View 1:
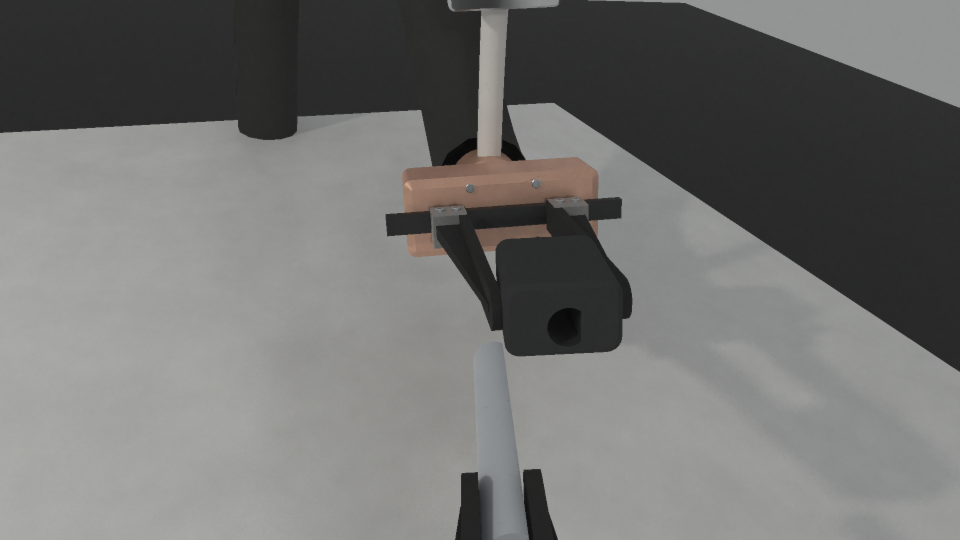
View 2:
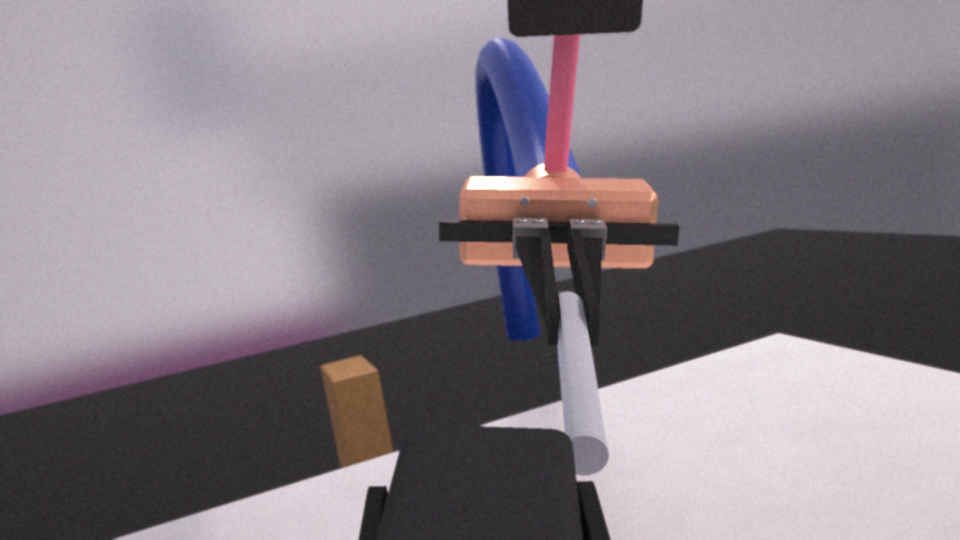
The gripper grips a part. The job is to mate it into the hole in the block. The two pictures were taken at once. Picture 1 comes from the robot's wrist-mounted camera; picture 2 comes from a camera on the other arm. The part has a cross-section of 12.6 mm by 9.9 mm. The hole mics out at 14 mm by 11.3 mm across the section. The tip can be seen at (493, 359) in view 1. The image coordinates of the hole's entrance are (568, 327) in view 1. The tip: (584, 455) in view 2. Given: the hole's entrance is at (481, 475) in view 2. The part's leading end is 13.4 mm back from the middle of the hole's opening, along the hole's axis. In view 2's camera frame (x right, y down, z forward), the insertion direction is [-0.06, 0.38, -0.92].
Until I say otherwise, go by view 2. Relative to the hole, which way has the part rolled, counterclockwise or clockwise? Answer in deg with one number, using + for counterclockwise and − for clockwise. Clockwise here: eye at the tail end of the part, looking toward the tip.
+5
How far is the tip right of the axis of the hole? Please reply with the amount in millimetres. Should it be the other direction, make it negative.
+25.5
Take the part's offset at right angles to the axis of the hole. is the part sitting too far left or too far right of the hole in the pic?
too far right
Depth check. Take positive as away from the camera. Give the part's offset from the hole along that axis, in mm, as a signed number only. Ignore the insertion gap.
+4.7
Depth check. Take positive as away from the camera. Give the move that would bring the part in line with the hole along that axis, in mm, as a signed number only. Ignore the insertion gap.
-4.7
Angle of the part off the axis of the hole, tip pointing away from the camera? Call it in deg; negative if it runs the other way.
0
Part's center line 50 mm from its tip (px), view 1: (502, 451)
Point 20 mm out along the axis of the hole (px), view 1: (577, 354)
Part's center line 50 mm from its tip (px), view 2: (572, 357)
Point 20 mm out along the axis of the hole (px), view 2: (486, 425)
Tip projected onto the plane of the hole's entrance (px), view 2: (588, 491)
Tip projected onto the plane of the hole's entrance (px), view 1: (491, 341)
